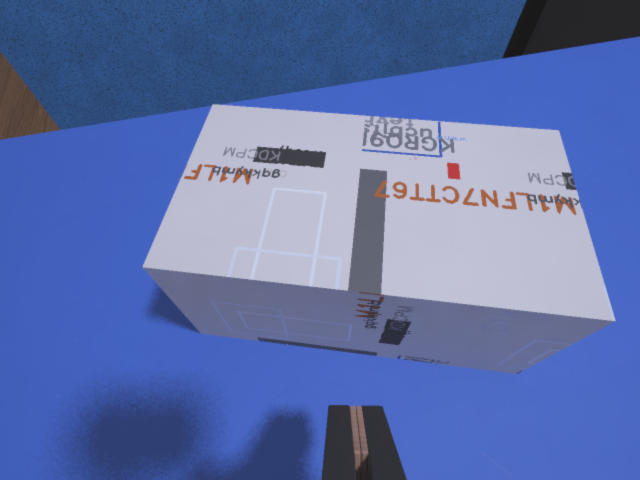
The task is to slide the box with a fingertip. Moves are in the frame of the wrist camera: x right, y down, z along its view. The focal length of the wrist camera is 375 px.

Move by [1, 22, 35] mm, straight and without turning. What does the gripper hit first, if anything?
Nothing

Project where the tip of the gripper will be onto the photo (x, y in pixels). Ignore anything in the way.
[349, 437]

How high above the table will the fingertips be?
33 mm

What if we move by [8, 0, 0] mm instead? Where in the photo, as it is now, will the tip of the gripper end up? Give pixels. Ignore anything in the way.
[376, 427]

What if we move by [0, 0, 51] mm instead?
[345, 375]
